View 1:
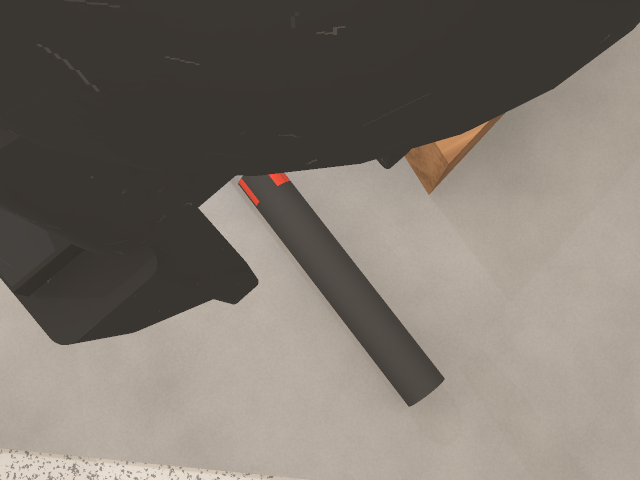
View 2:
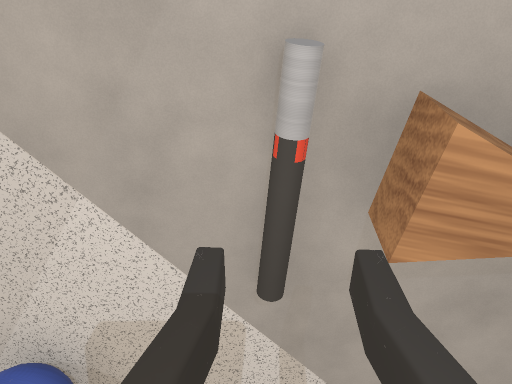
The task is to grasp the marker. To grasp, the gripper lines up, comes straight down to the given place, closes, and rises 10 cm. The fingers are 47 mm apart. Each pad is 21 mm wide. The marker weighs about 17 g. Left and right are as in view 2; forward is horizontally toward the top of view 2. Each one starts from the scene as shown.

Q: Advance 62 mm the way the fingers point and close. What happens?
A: It's held firmly, and lifts cleanly.

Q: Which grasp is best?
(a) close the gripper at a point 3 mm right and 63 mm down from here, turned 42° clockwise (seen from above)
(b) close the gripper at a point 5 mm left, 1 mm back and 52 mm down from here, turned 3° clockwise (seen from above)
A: (a)

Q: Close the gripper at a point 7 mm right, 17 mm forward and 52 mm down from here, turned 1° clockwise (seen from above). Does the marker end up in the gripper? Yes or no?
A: No

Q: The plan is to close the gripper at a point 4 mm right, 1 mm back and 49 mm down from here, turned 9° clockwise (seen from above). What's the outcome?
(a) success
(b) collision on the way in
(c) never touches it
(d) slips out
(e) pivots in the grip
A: c

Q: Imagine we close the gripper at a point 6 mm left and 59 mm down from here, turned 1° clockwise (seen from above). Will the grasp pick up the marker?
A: Yes.

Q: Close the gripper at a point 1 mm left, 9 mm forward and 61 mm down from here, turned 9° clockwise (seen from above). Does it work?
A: Yes

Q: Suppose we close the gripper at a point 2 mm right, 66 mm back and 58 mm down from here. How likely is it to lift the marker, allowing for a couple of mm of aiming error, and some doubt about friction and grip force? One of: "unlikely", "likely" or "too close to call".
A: too close to call

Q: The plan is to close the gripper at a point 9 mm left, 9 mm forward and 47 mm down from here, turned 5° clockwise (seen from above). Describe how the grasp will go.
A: The fingers miss it, and close on air.

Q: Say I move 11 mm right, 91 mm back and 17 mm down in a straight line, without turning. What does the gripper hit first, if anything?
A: Nothing

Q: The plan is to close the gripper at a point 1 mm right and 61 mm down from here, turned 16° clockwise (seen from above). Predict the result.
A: It's held firmly, and lifts cleanly.
